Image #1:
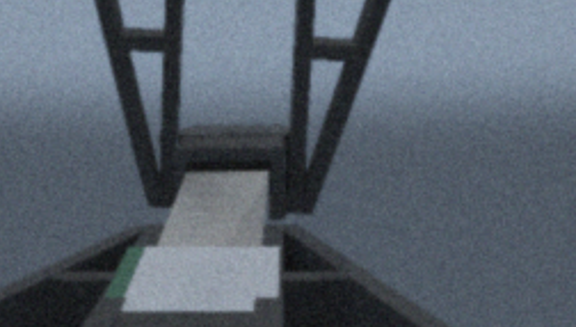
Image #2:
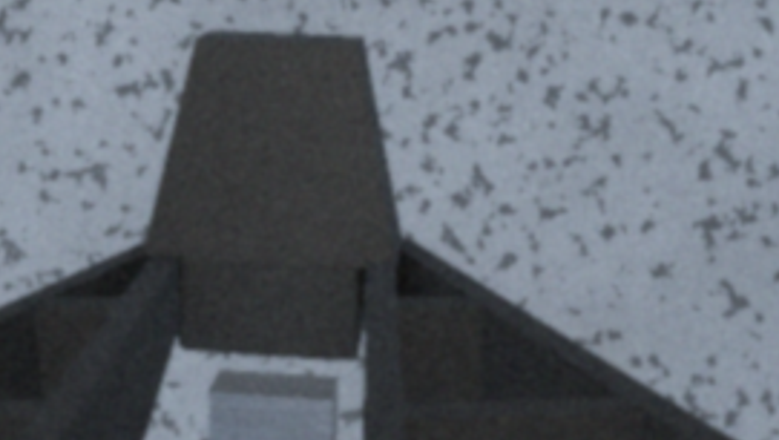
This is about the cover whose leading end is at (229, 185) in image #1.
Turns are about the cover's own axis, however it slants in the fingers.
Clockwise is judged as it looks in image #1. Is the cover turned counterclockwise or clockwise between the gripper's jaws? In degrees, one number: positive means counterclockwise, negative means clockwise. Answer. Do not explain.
+3.9

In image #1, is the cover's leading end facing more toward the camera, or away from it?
Toward

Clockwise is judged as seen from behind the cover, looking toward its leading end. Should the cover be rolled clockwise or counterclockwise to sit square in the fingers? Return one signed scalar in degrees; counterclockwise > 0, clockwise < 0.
+3.9

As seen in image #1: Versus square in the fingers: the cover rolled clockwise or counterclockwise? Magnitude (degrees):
Counterclockwise, 3.9 degrees

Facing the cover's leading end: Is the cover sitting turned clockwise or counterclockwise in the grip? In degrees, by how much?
Counterclockwise, 3.9 degrees
